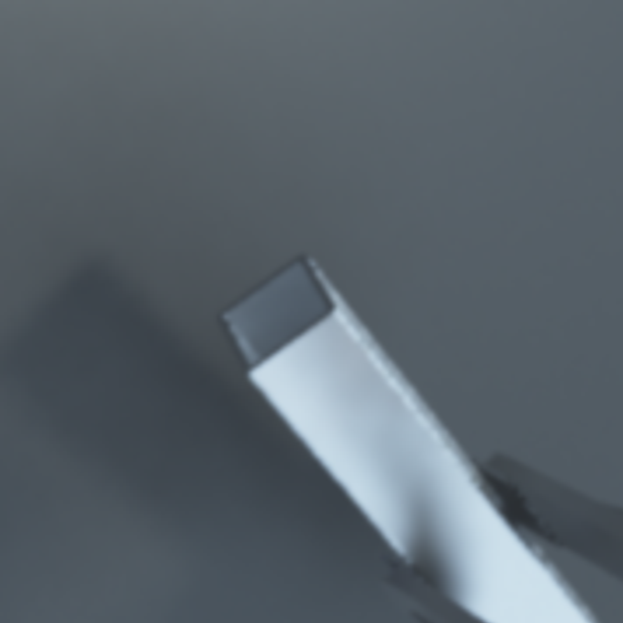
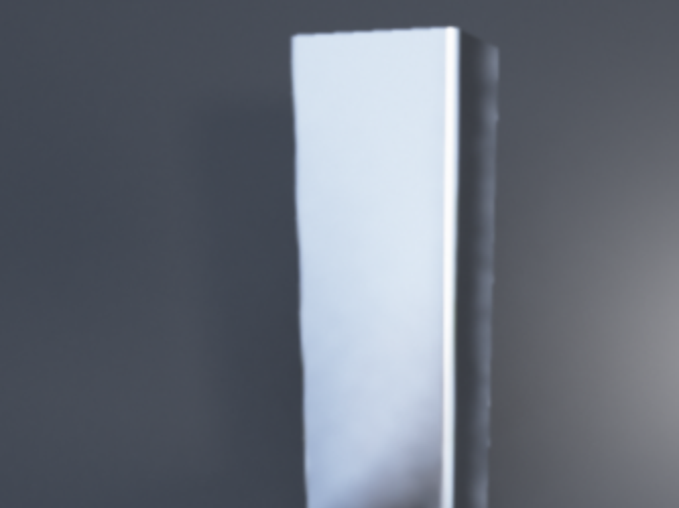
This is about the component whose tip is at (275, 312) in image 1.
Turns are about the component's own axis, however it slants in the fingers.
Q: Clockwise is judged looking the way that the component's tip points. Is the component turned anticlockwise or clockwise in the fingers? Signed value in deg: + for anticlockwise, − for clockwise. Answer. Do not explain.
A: +19

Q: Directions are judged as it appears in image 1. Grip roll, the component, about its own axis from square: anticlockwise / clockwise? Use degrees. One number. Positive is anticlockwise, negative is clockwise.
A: -19

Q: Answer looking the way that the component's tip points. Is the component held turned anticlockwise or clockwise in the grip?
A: Anticlockwise

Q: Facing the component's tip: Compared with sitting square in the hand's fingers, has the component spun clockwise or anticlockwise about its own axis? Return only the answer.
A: Clockwise
